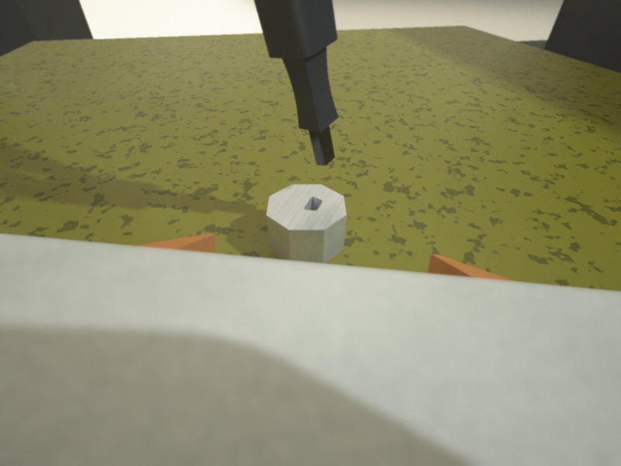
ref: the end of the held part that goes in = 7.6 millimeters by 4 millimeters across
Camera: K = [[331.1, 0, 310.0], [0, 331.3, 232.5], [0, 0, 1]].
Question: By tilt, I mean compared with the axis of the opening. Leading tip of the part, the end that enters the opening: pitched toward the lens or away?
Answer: Away
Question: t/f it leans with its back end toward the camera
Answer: true
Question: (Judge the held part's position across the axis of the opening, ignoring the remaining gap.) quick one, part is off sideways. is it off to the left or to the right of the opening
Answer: to the right
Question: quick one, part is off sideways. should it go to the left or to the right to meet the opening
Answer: to the left
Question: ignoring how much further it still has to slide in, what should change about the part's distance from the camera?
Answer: make it closer
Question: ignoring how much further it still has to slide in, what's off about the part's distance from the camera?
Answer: it's too far
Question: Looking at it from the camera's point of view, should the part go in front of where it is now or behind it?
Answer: front
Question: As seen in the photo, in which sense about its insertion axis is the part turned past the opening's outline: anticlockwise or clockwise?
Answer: clockwise
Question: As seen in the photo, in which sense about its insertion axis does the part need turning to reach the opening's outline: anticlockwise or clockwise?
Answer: anticlockwise
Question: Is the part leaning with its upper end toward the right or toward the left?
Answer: Its upper end is leaning toward the left.
